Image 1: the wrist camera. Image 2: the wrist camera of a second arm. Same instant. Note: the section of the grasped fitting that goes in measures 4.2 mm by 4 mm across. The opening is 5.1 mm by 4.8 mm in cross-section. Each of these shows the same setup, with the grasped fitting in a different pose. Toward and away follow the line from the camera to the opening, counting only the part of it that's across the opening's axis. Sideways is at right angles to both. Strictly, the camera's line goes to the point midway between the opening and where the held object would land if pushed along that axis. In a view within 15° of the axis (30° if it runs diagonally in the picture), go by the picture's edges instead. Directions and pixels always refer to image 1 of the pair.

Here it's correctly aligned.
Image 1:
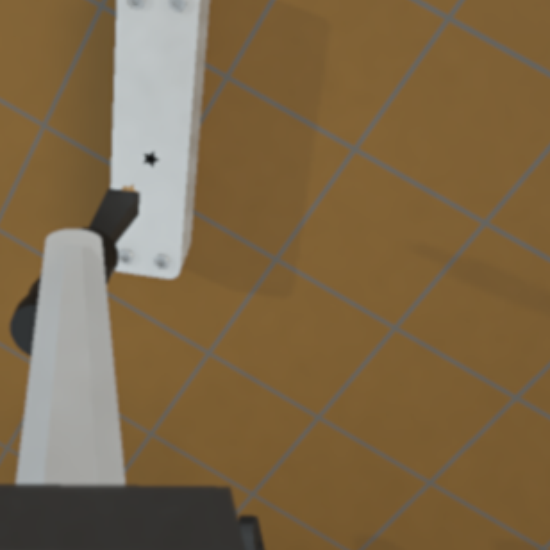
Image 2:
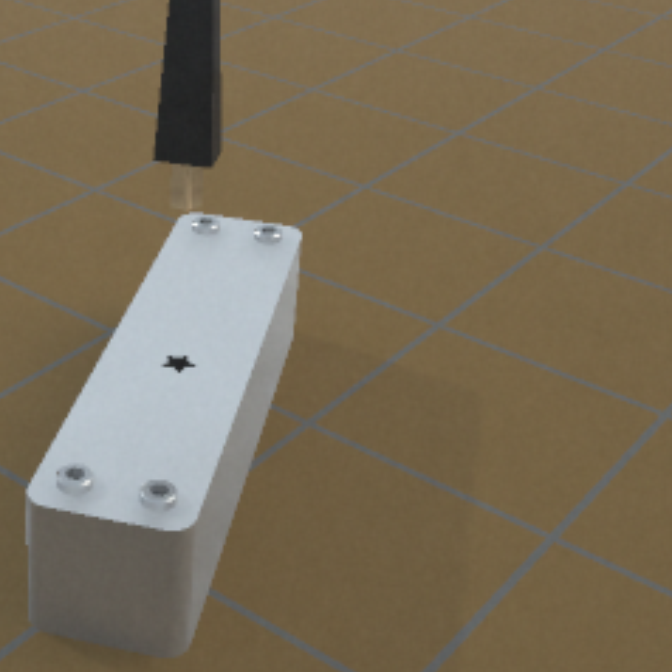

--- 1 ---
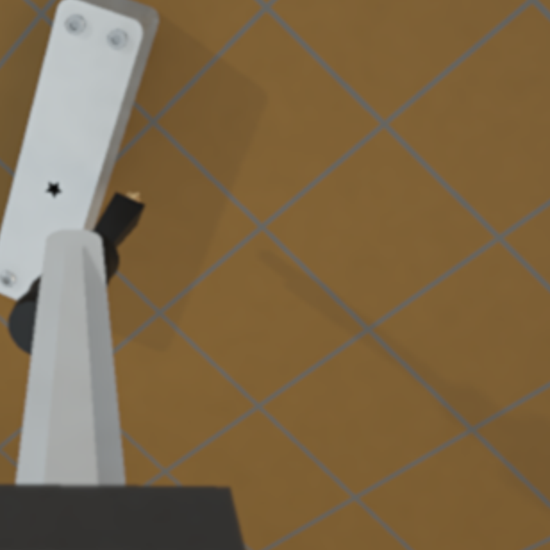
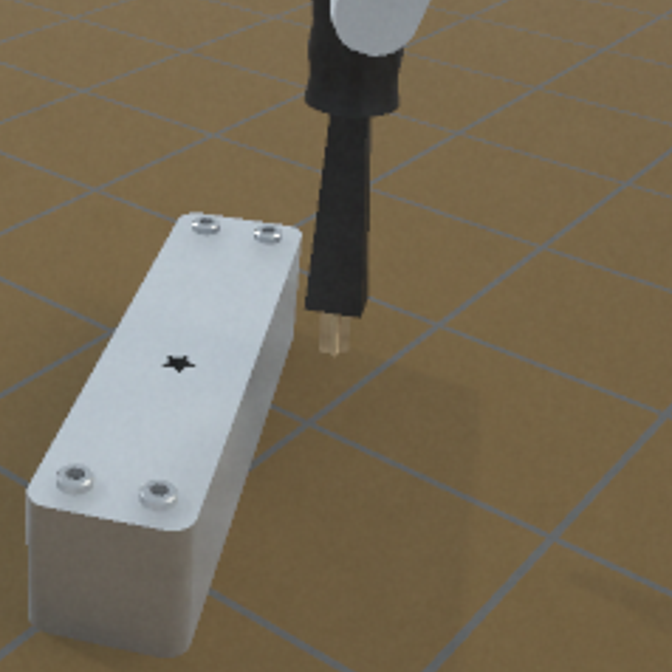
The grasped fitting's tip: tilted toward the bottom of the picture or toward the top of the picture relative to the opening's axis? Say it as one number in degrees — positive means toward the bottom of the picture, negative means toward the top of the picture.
1.5
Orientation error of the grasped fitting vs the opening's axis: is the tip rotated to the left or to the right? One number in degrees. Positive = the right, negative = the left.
0.8
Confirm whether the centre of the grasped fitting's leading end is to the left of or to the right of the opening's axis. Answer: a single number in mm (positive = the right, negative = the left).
21.9
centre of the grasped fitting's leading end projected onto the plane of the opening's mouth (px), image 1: (135, 195)

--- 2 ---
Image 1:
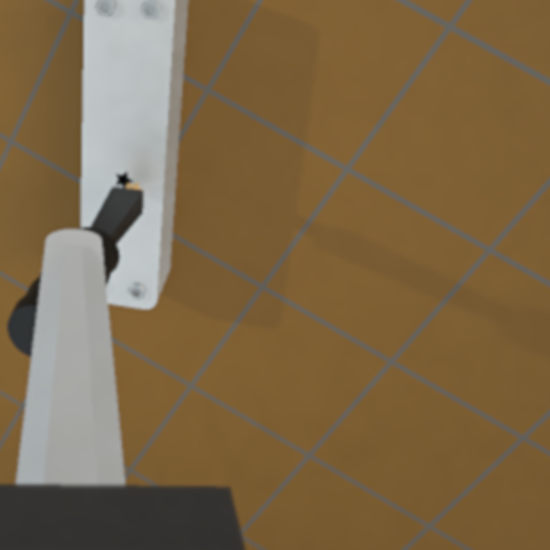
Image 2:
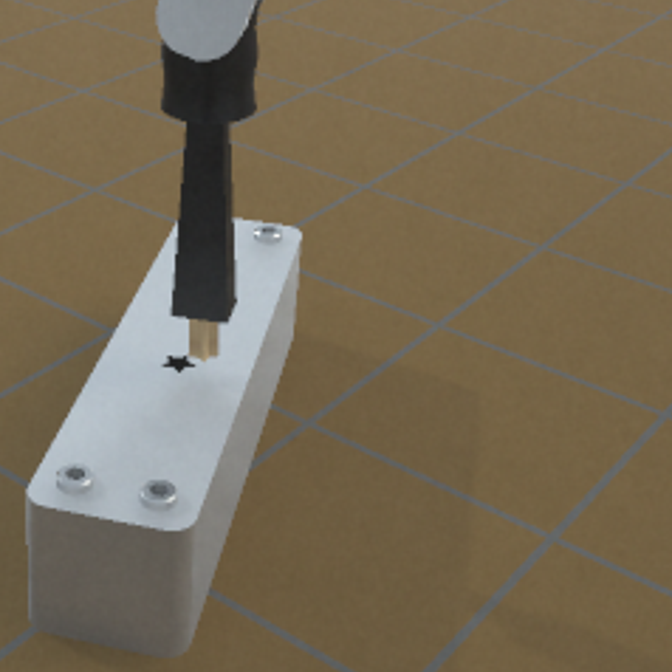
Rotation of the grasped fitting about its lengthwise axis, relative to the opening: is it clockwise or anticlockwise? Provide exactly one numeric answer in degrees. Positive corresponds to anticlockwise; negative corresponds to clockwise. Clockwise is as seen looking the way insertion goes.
0.0
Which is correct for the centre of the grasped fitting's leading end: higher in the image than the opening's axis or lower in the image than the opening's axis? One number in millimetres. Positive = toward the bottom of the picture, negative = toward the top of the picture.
0.9
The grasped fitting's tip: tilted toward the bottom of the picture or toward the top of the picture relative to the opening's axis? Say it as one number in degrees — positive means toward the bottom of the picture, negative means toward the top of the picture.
-0.7
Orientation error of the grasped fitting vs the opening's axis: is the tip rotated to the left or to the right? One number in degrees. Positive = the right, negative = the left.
1.4
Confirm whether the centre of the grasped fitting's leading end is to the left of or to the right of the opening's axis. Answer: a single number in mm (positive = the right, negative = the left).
3.6
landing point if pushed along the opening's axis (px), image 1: (137, 185)

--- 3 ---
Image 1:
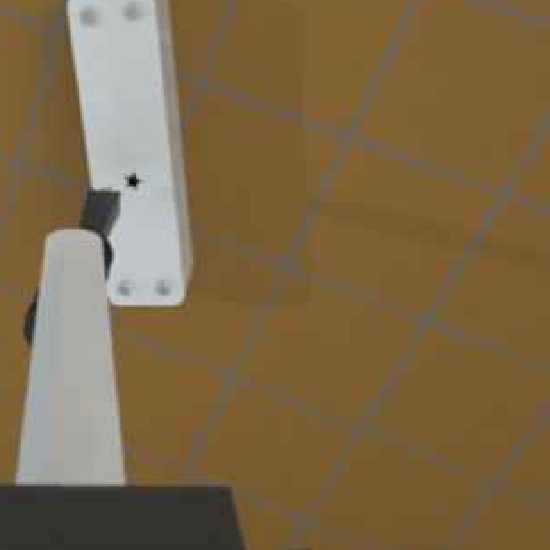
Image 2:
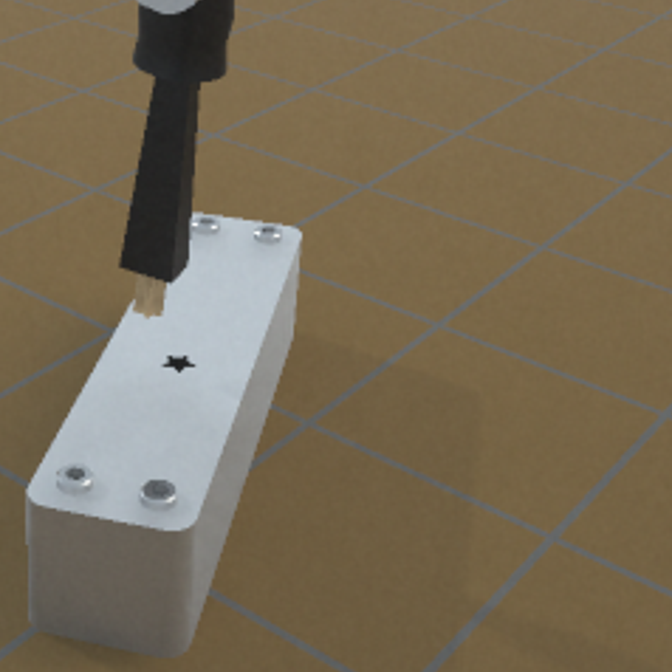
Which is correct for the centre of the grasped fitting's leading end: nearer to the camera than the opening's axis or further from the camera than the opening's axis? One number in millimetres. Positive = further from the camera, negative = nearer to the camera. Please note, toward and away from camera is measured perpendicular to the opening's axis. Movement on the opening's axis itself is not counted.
2.5
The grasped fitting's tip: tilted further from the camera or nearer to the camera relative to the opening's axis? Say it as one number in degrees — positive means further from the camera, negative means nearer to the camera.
2.6
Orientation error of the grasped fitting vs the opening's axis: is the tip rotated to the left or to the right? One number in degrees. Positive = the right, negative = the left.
-4.1
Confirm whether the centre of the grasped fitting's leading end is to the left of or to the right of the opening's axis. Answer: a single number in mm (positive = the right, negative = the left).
-4.1
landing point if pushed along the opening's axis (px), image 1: (114, 181)

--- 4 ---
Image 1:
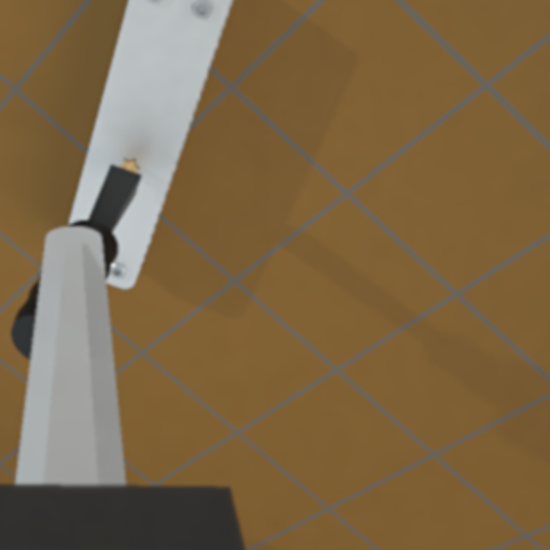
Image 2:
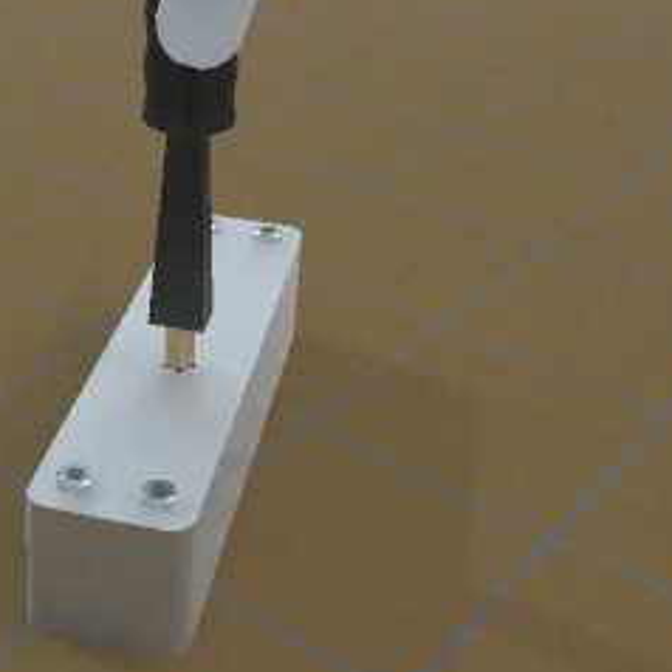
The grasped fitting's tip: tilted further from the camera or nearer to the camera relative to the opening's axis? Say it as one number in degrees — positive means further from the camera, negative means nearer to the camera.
-0.3
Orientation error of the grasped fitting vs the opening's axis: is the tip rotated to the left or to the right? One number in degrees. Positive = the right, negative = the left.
0.1
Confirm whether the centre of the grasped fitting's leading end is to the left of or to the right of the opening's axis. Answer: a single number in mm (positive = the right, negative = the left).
0.0
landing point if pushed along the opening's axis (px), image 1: (130, 166)
